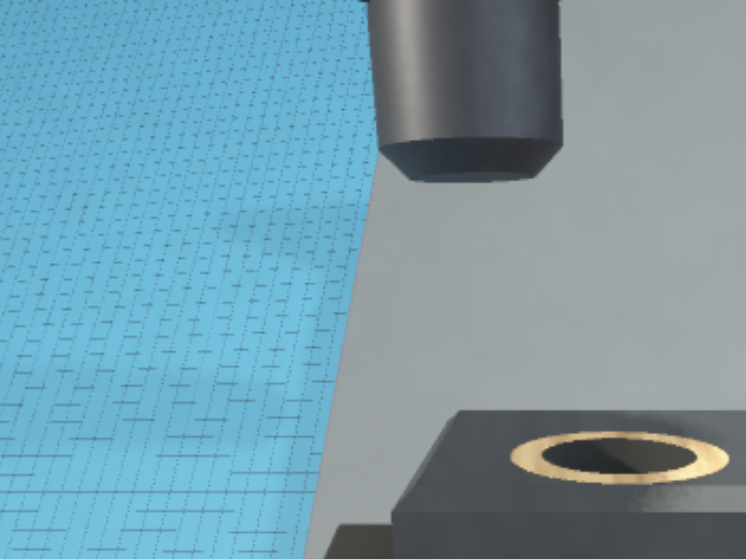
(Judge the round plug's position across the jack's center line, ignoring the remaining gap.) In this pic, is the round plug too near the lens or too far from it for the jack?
Too near

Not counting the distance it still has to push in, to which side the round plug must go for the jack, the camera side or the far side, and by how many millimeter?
To the far side, 7 mm.

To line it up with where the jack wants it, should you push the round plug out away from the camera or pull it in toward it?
Push out

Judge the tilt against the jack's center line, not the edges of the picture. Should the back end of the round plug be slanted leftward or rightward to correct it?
It should be slanted rightward.

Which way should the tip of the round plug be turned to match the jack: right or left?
Left

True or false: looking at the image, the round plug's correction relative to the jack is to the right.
True
